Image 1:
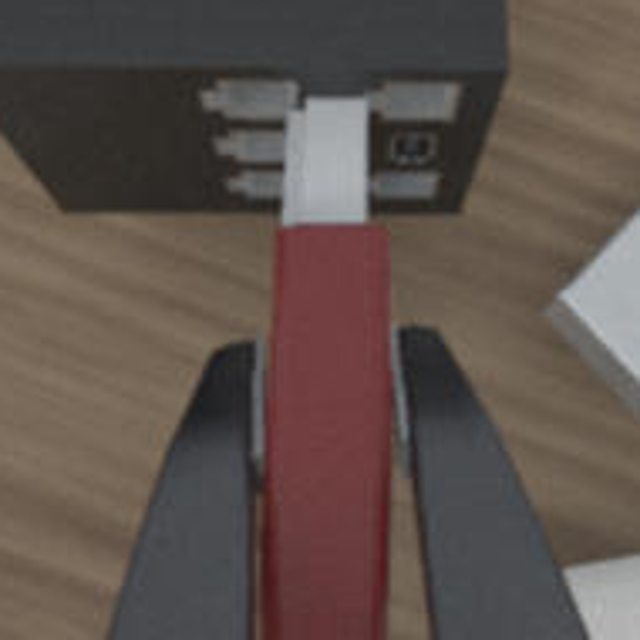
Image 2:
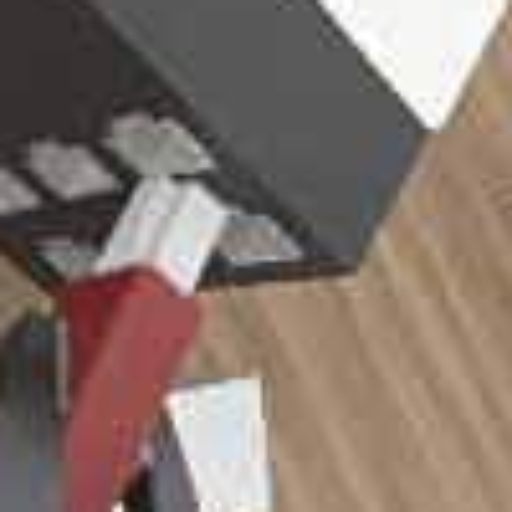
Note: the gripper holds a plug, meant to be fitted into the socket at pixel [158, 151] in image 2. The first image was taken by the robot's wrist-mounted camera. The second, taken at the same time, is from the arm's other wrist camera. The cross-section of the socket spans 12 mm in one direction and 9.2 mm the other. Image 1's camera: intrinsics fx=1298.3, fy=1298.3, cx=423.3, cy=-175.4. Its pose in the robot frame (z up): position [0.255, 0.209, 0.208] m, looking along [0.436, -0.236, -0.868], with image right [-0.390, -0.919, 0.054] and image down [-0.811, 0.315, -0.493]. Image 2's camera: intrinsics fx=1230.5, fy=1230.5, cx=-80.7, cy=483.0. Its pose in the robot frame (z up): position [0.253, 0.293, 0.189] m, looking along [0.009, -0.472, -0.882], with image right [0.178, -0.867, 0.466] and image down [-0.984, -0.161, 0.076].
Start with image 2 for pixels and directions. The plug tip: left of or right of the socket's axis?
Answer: Right

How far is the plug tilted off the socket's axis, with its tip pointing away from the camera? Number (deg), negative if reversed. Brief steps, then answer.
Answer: Tip at (180, 204)
30 mm back along its center line: (87, 395)
If it were straight, that would be at (71, 395)
The difference has a component of 6.7 px toward the camera
At about 2.52 px/mm, that's 6.7 / 2.52 = 2.7 mm
Its rear end leans asin(2.7 / 30) = 5° that way, so its tip points away from the camera
=> 5

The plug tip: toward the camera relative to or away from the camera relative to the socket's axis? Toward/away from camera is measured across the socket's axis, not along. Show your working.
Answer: Image 2: tip at (180, 204), socket at (158, 151)
Image 1: tip at (336, 117), socket at (259, 100)
Let g be the gap along the axis, d the offset away from image 2's camera, and s the offset to the right in image 2
s ≈ 5.7 mm
In image 2 it looks 4.3 mm out along the axis: 0.87 g + 0.49 d - 0.01 s = 4.3
In image 1 it looks 9.0 mm across the axis (right is positive): 0.55 d + 0.84 s = 9.0
Solving: g = 0.7 mm, d = 7.7 mm
=> Away

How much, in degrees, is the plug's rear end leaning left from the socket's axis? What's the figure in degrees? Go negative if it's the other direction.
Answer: -3

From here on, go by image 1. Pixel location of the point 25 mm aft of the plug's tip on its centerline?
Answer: (331, 343)

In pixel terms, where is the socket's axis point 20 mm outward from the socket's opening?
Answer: (249, 285)

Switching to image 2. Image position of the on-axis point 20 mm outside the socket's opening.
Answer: (83, 282)

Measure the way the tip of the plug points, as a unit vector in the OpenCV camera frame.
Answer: [0.44, -0.85, 0.28]

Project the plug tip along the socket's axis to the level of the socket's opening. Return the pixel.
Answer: (183, 199)

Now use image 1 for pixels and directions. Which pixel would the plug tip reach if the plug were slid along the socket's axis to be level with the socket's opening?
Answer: (337, 111)

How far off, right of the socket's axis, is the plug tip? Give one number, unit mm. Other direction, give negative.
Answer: 8.9

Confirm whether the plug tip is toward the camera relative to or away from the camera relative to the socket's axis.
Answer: Away
